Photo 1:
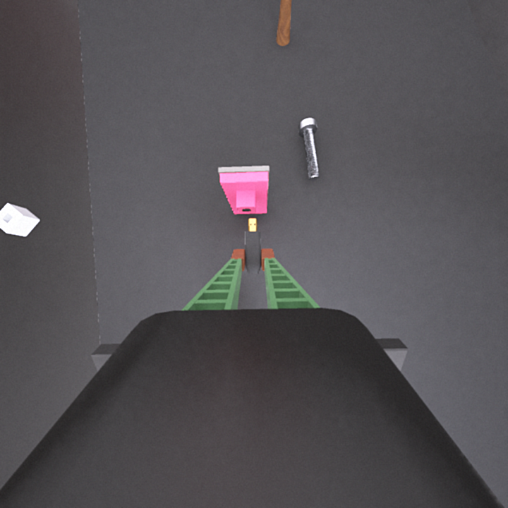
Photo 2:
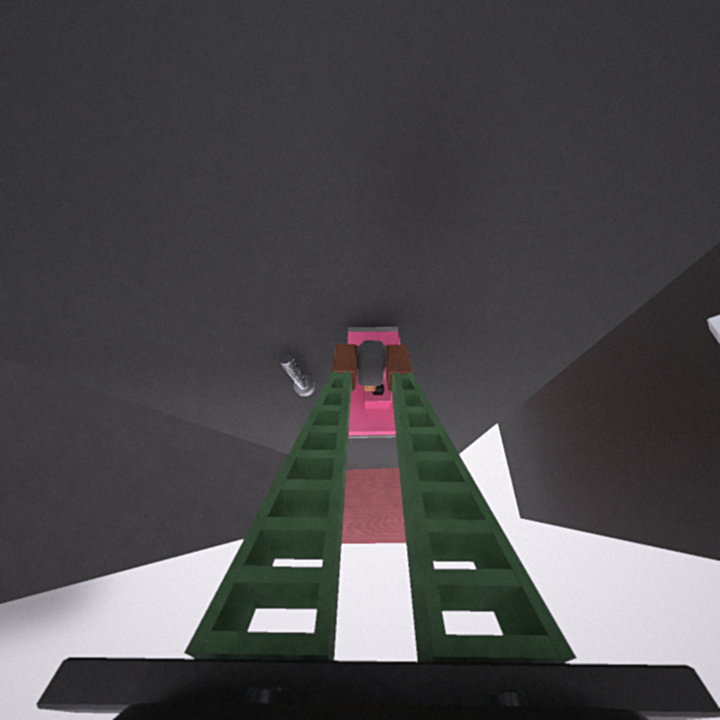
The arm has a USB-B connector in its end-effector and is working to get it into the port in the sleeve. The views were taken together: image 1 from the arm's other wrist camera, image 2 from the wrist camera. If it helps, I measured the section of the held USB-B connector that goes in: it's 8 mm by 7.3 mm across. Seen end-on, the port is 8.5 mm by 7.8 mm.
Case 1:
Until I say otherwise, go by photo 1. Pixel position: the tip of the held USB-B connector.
(252, 219)
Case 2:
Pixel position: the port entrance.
(246, 210)
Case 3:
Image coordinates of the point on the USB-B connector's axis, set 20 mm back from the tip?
(252, 240)
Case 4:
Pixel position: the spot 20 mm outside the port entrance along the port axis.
(246, 230)
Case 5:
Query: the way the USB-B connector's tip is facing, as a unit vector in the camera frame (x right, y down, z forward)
[-0.02, -0.99, 0.13]
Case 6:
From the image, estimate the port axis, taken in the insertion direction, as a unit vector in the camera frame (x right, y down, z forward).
[-0.02, -0.99, 0.13]
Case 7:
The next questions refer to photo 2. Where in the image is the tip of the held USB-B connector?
(369, 385)
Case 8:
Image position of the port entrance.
(377, 389)
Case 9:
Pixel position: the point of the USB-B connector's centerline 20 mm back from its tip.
(370, 372)
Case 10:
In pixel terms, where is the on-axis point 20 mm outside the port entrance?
(379, 377)
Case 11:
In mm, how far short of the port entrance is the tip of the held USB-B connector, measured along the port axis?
9.6 mm
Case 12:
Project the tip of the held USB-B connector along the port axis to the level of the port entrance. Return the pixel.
(369, 391)
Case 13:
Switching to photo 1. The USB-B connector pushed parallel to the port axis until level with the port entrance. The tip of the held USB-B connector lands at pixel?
(252, 209)
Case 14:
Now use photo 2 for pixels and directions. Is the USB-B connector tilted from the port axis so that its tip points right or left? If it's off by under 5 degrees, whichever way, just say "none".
none
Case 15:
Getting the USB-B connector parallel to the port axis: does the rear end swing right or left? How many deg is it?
0 degrees
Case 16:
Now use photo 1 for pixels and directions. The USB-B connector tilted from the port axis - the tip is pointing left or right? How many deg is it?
0 degrees
